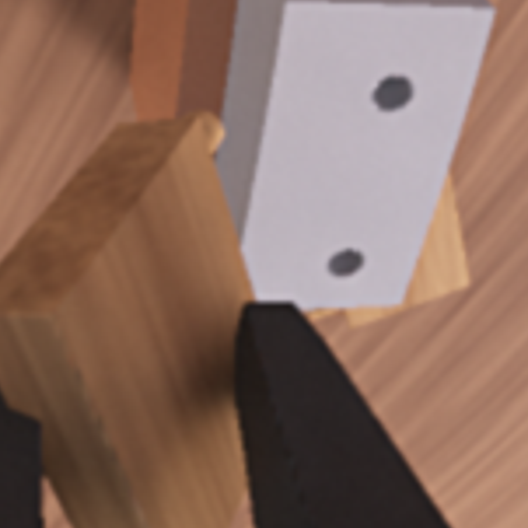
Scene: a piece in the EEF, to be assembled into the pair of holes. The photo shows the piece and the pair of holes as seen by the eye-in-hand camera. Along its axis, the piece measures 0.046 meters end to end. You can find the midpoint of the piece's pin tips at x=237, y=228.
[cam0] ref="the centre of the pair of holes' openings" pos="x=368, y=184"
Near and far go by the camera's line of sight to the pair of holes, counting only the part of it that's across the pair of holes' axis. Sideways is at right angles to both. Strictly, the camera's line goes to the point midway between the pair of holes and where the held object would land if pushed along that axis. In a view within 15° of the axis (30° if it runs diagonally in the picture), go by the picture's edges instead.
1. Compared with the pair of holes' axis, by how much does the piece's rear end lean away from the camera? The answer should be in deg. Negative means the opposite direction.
-14
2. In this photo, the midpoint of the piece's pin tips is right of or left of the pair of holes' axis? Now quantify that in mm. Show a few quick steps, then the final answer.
Leading end at x=237, y=228, pair of holes at x=368, y=184
Gap along the axis ≈ 8.7 mm
Pushed straight in, it lands at x=226, y=187
Its miss has a component of 135.5 px left
Scale that way ≈ 6.9 px/mm
Offset = 135.5 / 6.9 = 19.6 mm
Answer: Left, 19.6 mm
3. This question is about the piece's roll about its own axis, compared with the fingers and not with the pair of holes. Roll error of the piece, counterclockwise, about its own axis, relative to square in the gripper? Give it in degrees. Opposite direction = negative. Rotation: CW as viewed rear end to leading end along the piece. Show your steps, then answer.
Across its leading end, its midline runs from x=219, y=228 to x=254, y=227
Square in the fingers, that would run from x=219, y=222 to x=255, y=234
So it's rolled about 24° counterclockwise
Answer: +24
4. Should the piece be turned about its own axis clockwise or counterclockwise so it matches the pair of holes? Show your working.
Across its leading end, its midline runs from x=219, y=228 to x=254, y=227
Matched to the pair of holes, that would run from x=219, y=222 to x=255, y=234
So it's rolled about 25° counterclockwise
Answer: Clockwise
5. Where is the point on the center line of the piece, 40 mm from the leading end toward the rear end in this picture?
x=107, y=442
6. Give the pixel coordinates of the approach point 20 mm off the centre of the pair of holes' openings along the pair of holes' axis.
x=409, y=280
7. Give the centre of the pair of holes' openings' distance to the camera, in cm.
14.5 cm
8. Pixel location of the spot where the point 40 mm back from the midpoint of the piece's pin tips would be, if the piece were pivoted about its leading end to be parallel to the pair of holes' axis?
x=297, y=476
